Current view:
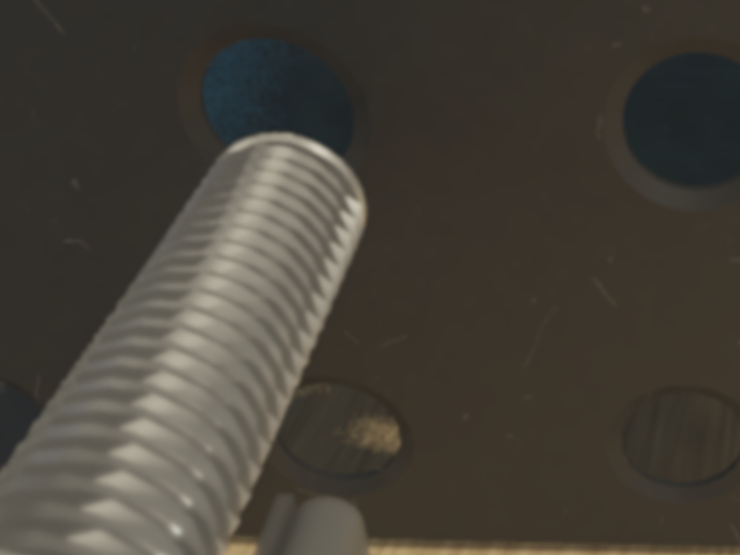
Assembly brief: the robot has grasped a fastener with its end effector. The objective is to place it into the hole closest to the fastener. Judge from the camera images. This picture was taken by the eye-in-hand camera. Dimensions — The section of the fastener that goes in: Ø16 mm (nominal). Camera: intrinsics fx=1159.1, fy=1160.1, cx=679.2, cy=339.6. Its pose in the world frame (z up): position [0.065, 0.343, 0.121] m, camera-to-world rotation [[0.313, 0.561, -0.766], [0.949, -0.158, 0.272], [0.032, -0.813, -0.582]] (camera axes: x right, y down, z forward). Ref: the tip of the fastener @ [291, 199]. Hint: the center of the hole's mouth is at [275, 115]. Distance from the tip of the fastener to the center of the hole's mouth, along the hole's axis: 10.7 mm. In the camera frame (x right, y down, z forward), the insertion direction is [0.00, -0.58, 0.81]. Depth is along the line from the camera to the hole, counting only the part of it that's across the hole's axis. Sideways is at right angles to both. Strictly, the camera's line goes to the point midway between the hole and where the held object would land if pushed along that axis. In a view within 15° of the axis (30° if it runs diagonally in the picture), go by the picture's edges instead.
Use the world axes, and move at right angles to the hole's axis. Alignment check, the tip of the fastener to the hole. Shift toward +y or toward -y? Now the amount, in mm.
-y, 4 mm
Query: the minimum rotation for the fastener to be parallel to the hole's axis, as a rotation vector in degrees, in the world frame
[0, 0, 0]
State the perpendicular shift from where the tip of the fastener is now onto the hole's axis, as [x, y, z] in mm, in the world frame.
[-1.2, -3.7, 4.3]
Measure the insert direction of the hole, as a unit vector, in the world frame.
[-0.95, 0.31, 0.00]
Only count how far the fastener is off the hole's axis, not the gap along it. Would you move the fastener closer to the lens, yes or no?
Yes
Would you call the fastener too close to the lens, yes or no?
No
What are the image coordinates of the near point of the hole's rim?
[309, 57]
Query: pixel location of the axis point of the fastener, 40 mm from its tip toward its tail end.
[147, 458]
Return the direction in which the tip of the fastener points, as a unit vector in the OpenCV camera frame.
[0.00, -0.58, 0.81]
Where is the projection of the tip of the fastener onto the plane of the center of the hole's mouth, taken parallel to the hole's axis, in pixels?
[317, 152]
